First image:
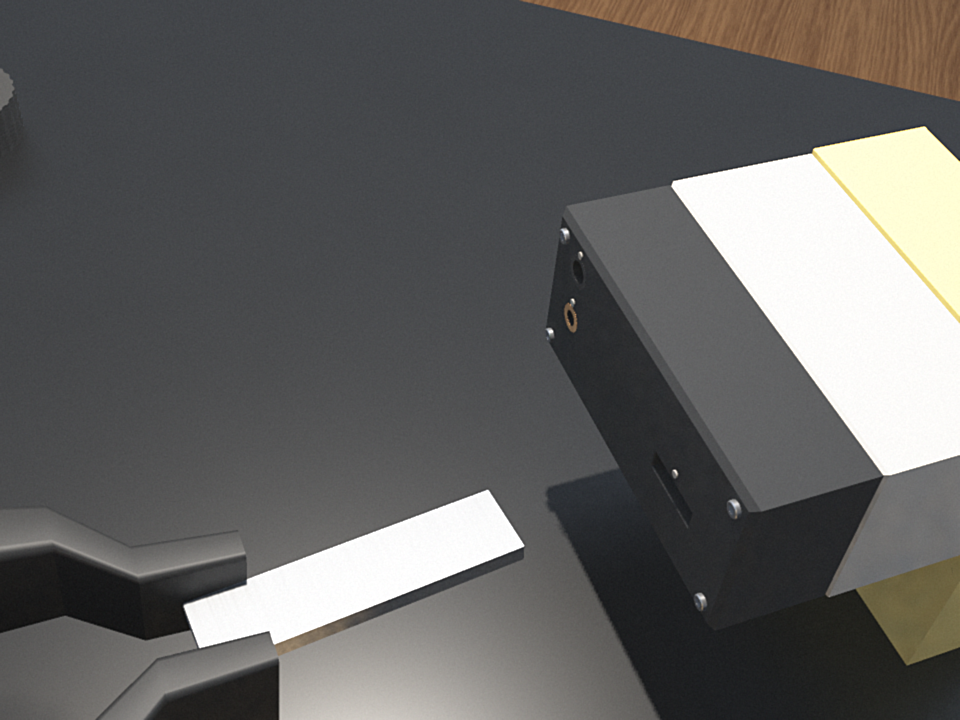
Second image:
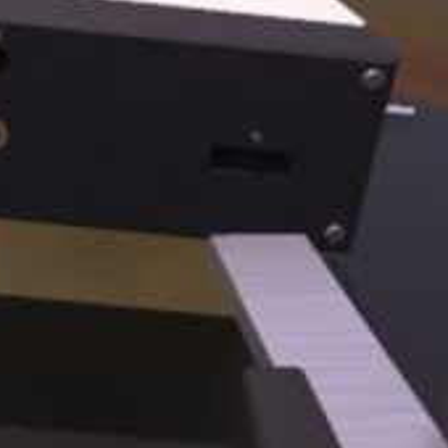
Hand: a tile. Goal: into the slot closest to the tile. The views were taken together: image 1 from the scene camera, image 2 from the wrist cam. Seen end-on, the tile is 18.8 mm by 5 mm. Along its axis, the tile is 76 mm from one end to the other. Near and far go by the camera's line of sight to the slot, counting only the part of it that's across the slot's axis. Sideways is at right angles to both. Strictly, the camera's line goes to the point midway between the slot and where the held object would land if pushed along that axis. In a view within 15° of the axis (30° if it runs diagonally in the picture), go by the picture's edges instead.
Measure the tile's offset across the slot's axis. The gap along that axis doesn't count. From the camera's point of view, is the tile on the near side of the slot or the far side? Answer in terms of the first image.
The far side.
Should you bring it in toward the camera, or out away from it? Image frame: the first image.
In toward the camera
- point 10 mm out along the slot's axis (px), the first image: (634, 499)
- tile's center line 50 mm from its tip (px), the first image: (307, 600)
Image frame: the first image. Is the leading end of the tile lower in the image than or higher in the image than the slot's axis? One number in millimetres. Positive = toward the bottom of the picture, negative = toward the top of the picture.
-2.5
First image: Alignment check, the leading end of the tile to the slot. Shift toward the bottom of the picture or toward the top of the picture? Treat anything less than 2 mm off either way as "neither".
down
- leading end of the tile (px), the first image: (506, 523)
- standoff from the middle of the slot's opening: 40.5 mm
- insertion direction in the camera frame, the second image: [0.01, -0.44, 0.90]
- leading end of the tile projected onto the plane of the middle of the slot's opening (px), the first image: (658, 481)
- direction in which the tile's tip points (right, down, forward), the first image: [0.90, -0.30, 0.32]
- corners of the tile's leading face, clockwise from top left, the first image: (488, 489), (524, 545), (524, 558), (488, 503)
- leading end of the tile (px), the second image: (255, 245)
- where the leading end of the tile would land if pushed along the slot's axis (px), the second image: (225, 175)
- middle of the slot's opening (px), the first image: (671, 488)
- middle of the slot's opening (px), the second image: (252, 161)
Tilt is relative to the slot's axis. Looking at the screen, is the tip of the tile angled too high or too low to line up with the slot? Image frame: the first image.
Too high
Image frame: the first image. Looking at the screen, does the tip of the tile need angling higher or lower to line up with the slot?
Lower
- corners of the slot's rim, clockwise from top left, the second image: (212, 145), (296, 154), (290, 177), (208, 168)
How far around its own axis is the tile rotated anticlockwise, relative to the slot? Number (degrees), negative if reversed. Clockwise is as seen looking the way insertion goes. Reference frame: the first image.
+5
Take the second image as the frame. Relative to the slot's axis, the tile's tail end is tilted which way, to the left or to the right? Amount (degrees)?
right, 3 degrees
